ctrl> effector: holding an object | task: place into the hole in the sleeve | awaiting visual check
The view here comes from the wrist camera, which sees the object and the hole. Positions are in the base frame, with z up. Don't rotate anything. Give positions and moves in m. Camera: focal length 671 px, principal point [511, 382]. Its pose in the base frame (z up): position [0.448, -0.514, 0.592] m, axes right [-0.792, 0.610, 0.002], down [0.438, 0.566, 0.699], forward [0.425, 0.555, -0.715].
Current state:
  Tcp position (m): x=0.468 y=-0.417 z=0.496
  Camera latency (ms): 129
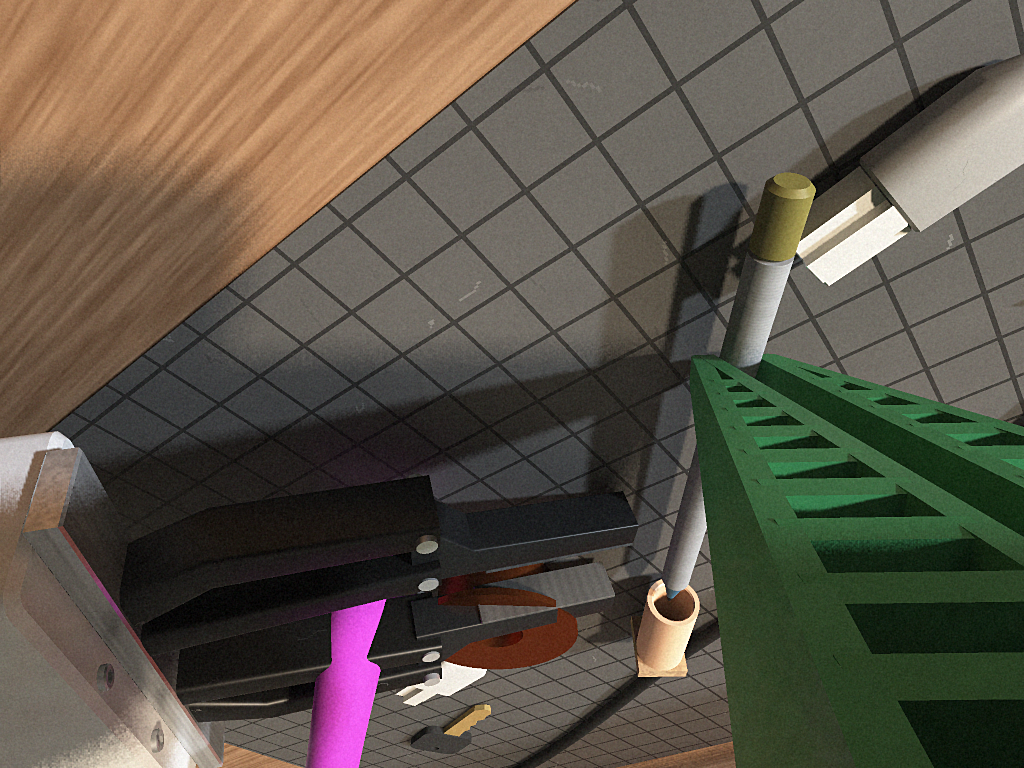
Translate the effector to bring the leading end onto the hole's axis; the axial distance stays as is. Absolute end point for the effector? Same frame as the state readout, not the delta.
x=0.467 y=-0.416 z=0.496
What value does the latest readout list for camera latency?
129 ms
